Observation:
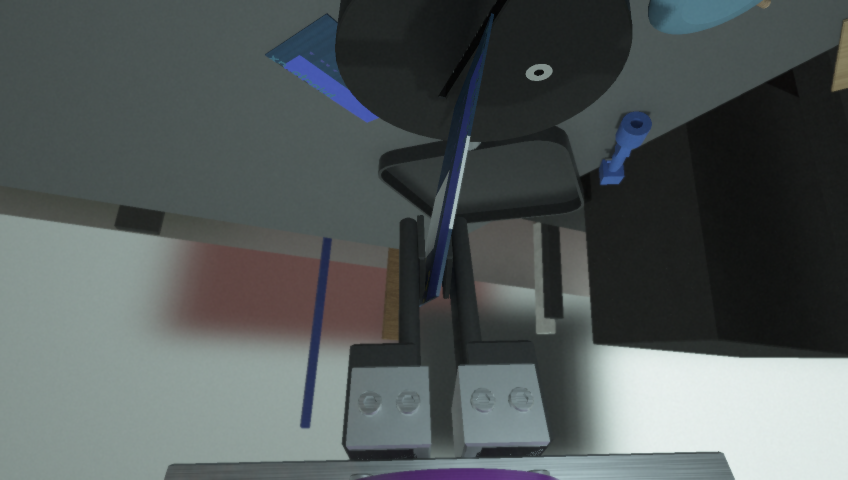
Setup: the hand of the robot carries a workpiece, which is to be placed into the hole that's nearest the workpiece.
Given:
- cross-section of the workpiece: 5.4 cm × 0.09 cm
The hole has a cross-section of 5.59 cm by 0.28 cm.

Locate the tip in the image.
[471, 67]
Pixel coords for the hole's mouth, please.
[469, 54]
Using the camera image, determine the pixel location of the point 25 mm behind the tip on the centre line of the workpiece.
[458, 129]
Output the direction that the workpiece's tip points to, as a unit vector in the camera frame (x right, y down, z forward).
[0.21, -0.95, 0.25]
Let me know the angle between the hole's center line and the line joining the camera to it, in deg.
50.2
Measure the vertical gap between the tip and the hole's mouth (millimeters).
3.7
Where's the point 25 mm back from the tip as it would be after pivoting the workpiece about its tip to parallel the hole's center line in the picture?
[469, 129]
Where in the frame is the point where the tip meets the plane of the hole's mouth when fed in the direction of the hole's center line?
[471, 59]
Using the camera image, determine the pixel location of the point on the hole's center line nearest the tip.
[469, 62]
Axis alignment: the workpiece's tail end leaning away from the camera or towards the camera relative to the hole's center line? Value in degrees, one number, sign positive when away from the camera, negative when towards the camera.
1.3
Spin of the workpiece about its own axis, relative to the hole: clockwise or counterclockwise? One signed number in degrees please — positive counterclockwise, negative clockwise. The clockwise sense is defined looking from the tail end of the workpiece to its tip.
9.9
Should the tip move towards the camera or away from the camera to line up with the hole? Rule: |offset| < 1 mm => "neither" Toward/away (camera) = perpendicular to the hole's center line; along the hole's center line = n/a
Towards
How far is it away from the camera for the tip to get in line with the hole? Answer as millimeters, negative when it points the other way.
-2.6
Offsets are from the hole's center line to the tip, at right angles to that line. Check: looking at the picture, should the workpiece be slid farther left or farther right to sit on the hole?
Farther left
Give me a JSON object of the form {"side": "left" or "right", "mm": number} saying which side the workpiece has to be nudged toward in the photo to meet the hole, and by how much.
{"side": "left", "mm": 0.6}
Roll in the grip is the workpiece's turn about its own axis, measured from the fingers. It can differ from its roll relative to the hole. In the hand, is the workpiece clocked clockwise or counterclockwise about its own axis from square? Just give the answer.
Clockwise
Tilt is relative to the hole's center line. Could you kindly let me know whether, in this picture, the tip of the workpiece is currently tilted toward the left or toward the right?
The tip is tilted toward the right.
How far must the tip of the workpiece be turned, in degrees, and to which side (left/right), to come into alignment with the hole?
8.9 degrees, left
